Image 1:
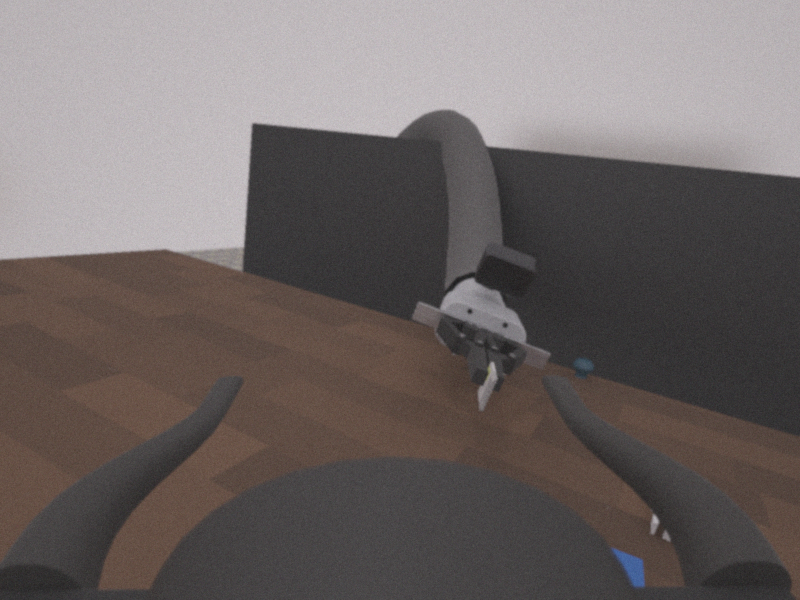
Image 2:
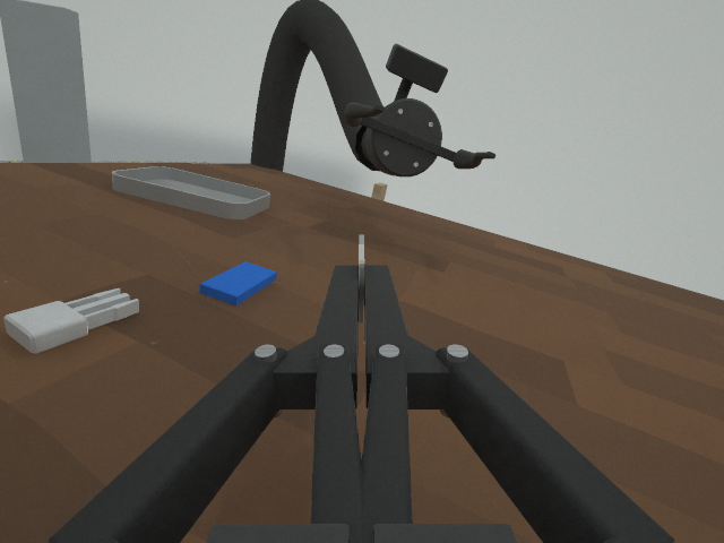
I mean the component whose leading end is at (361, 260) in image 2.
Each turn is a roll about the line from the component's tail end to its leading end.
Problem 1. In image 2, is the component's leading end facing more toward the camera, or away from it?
Away
